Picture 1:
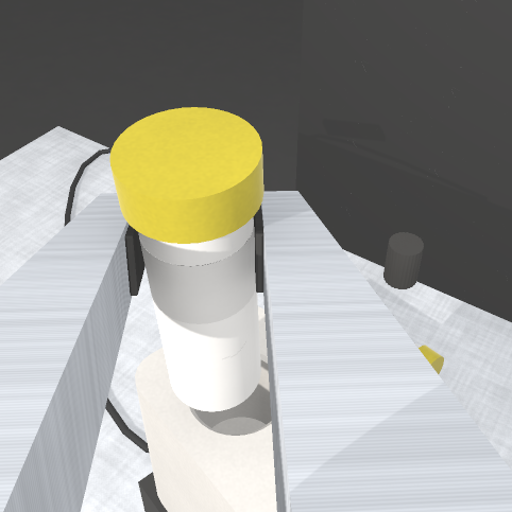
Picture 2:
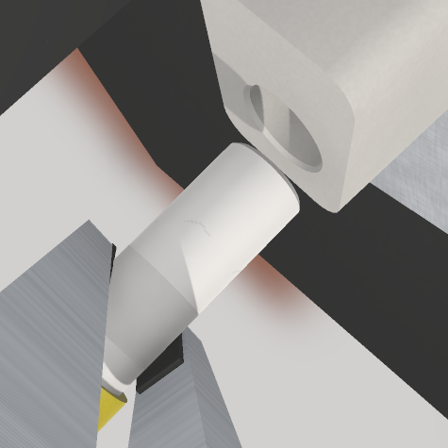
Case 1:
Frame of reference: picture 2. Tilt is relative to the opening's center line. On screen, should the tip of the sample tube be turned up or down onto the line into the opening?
down
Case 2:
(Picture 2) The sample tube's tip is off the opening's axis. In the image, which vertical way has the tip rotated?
Up
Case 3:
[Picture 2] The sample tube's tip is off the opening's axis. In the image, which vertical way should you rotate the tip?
Down
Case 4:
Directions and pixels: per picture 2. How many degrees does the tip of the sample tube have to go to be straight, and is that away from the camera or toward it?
2°, toward the camera
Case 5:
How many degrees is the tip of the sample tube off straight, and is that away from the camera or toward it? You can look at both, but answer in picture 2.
2°, away from the camera
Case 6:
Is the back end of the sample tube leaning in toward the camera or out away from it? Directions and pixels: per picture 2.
toward
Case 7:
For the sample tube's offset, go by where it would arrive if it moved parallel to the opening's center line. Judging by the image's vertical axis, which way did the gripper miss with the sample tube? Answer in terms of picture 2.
Down
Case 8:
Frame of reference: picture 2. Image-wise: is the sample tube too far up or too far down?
Too far down
